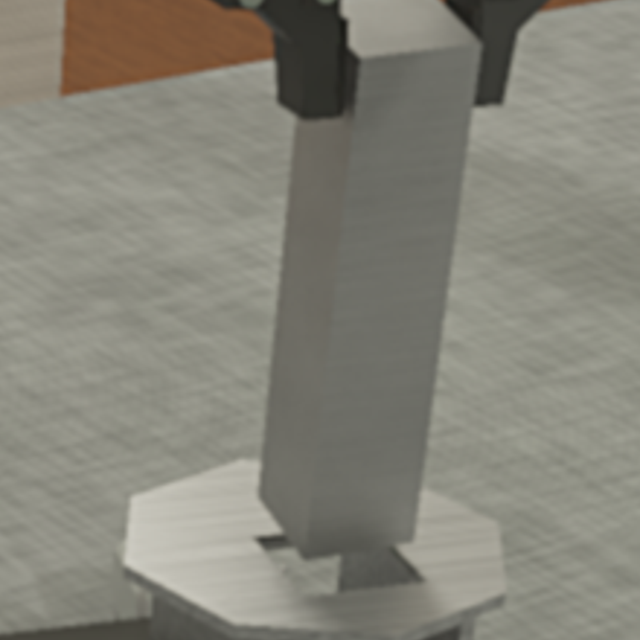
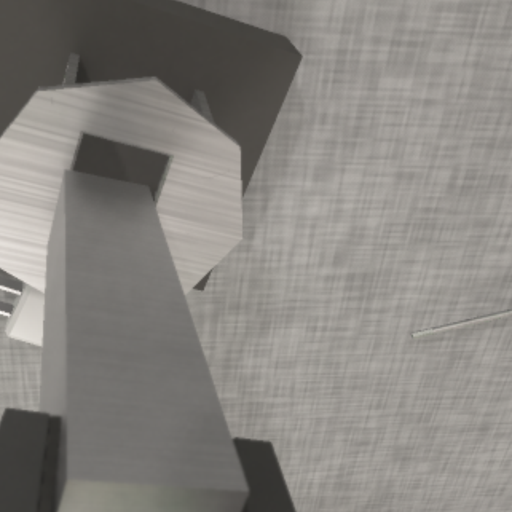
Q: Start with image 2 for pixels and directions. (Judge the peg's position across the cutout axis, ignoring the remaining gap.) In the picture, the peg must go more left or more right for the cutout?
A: More right

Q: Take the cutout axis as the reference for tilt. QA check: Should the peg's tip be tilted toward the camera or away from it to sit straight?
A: The tip should be tilted 7° toward the camera.

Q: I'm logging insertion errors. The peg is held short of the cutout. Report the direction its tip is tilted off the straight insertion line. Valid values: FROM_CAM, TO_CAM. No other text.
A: FROM_CAM

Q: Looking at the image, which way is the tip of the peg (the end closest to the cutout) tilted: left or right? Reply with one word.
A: left

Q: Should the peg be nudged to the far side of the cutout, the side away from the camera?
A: No

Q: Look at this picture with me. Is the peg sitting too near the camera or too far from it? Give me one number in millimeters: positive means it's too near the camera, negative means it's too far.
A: -9 mm

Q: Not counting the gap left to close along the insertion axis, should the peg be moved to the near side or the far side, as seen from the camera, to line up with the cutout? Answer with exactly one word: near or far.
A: near
